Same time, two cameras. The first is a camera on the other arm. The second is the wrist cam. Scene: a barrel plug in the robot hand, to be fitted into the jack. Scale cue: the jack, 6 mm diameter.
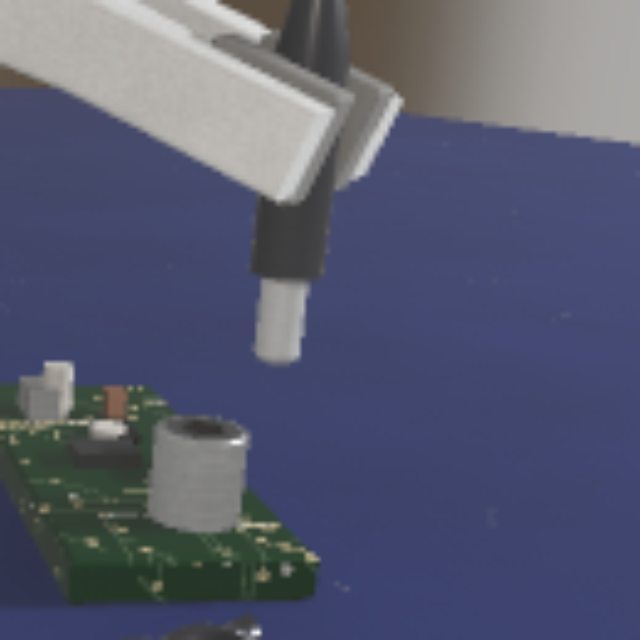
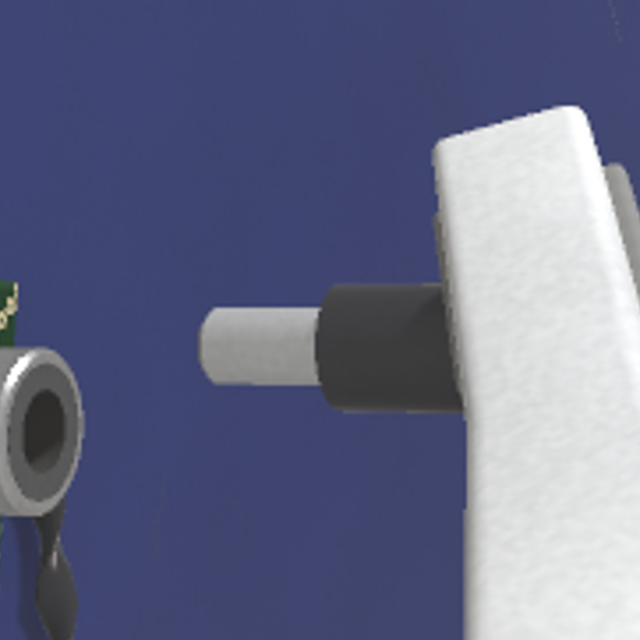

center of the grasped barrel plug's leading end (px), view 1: (275, 360)
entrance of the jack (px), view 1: (202, 428)
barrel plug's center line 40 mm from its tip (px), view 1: (314, 31)
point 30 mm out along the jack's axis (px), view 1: (226, 198)
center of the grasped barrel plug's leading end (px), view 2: (209, 345)
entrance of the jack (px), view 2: (43, 431)
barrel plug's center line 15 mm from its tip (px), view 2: (390, 347)
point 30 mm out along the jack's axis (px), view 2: (413, 444)
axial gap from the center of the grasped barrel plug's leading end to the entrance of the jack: 10.8 mm
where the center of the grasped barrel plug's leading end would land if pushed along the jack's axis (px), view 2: (88, 344)
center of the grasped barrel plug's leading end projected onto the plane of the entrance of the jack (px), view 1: (266, 442)

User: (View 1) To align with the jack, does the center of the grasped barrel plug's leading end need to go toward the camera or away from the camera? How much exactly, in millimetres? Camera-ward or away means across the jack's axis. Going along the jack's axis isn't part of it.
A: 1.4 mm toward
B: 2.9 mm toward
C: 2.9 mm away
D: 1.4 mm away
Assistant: C

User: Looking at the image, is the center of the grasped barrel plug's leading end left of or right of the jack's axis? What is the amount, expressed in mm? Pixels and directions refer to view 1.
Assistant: right, 8.1 mm
